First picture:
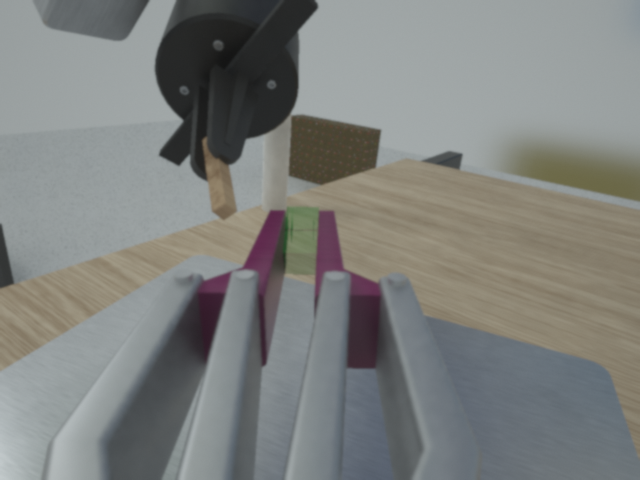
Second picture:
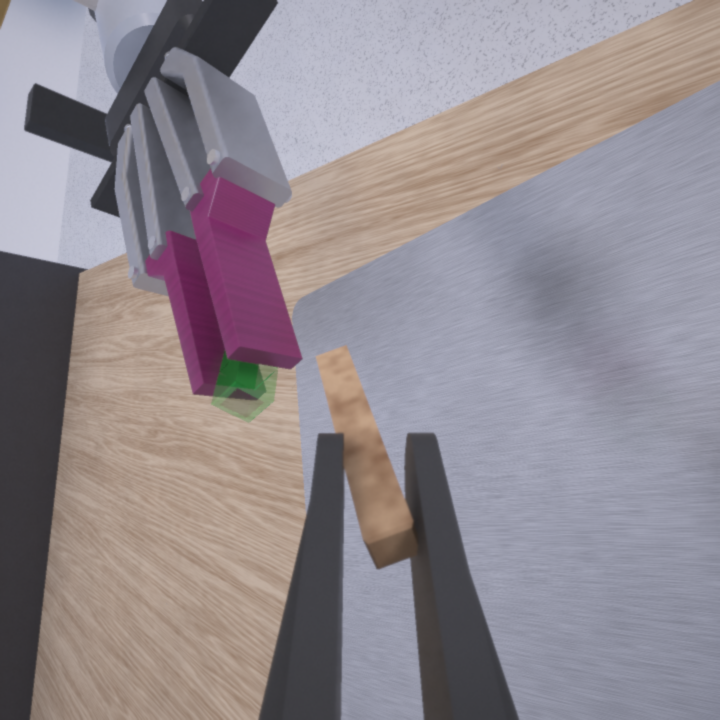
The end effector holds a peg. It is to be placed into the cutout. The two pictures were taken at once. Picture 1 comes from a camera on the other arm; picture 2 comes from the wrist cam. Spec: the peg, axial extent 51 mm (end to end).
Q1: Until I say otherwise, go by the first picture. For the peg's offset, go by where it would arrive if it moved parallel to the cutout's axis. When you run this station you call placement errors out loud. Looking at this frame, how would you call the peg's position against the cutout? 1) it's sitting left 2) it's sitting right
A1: 1
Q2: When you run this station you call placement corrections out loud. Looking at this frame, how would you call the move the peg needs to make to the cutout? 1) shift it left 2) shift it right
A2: 2
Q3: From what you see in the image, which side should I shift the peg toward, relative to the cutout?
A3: The right
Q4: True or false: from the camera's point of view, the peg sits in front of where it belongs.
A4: False
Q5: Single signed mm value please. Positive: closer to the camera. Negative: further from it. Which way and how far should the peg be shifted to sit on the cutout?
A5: 11
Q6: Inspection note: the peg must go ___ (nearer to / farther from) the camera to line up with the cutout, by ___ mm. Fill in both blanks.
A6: Nearer to, 11 mm
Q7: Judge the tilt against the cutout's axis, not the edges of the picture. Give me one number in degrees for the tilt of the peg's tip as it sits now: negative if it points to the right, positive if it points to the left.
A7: -15°
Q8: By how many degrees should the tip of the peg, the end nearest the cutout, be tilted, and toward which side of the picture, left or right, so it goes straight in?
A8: 15° to the left
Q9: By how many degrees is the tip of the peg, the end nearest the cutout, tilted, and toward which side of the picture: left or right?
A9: 15° to the right
